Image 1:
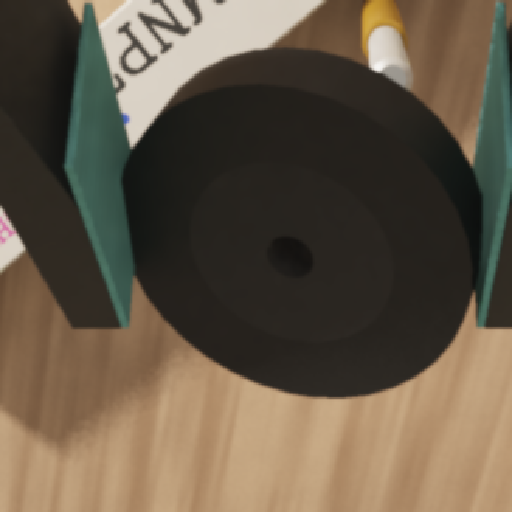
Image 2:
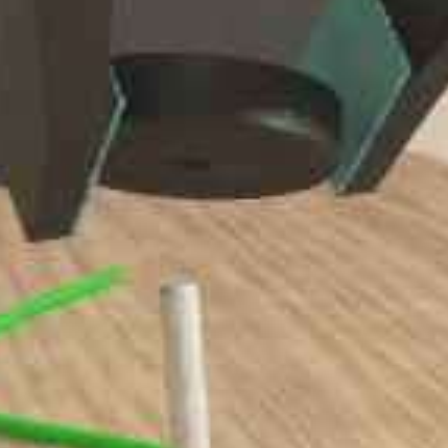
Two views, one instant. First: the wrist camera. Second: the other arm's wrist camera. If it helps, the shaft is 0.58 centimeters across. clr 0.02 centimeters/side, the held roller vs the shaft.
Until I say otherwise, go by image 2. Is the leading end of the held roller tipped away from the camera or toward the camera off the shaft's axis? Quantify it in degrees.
Toward, 24 degrees
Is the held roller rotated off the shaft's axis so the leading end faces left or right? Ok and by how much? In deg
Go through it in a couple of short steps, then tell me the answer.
Leading end at (192, 164)
10 mm back along its center line: (194, 101)
If it were straight, that would be at (187, 99)
The difference has a component of 7.1 px right
At about 6.5 px/mm, that's 7.1 / 6.5 = 1.1 mm
Its tail end leans asin(1.1 / 10) = 6° that way, so its leading end points left
Answer: Left, 6 degrees
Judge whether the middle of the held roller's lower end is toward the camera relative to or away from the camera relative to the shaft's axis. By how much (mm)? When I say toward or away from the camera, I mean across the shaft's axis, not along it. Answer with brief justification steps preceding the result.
Leading end at (192, 164), shaft at (177, 284)
Gap along the axis ≈ 15.0 mm
Pushed straight on, it lands at (199, 258)
Its miss has a component of 23.8 px away from the camera
Scale that way ≈ 1.34 px/mm
Offset = 23.8 / 1.34 = 17.8 mm
Answer: Away, 17.8 mm
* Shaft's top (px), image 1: (391, 80)
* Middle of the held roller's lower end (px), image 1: (314, 213)
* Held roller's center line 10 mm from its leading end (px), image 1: (290, 256)
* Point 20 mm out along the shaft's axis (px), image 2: (167, 150)
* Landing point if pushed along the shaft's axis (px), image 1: (317, 188)
